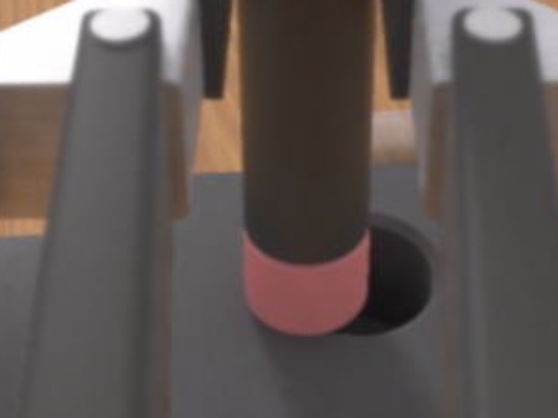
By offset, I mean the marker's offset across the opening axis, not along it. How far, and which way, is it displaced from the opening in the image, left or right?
7.1 mm left
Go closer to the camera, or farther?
Farther.
